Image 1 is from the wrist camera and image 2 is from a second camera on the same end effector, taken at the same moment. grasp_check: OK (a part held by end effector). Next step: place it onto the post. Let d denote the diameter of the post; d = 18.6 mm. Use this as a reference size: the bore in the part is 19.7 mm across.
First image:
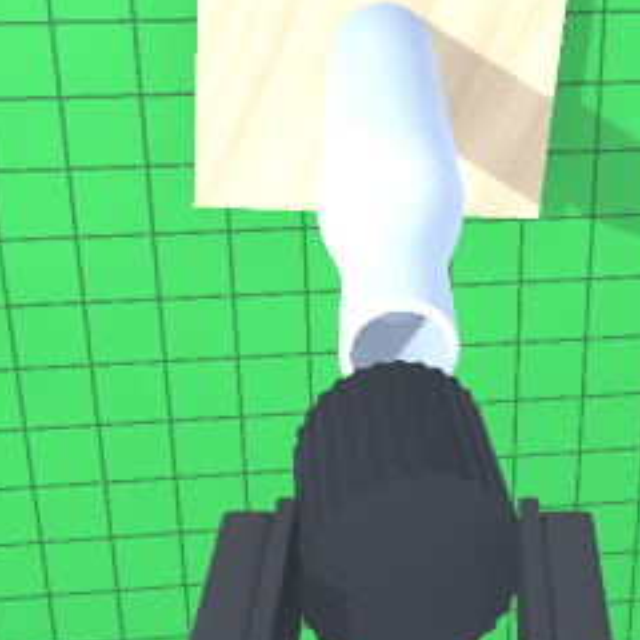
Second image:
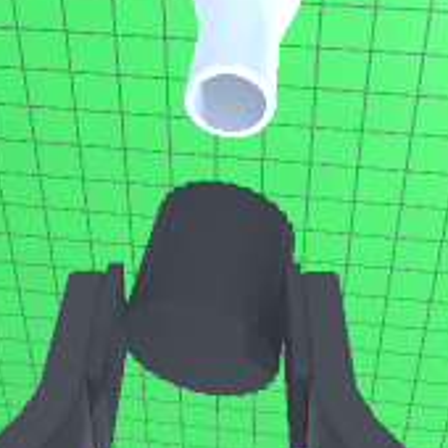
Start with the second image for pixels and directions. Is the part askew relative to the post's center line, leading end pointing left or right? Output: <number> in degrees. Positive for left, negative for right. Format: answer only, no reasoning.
-5

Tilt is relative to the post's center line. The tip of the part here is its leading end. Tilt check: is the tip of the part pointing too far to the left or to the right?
right

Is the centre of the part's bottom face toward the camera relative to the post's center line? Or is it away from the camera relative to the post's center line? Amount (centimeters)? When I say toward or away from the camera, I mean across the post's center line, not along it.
Away, 0.50 cm

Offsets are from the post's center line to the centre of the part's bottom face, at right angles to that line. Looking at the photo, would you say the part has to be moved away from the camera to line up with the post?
No

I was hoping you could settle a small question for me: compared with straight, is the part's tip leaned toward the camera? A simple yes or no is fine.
Yes

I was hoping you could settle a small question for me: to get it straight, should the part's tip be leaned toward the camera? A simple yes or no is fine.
No

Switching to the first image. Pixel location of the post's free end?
(399, 353)

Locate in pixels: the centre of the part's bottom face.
(390, 447)

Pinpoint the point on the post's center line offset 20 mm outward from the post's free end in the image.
(405, 450)

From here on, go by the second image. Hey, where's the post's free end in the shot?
(229, 103)

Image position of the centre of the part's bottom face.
(226, 228)

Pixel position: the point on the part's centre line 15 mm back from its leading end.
(206, 315)

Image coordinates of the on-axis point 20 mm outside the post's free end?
(217, 181)

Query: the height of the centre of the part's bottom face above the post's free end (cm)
2.50 cm

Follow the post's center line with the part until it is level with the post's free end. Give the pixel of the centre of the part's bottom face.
(239, 124)

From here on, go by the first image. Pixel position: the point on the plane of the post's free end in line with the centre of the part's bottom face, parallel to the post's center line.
(385, 324)

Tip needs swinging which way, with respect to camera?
Toward the camera.

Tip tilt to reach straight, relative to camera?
4° toward the camera.
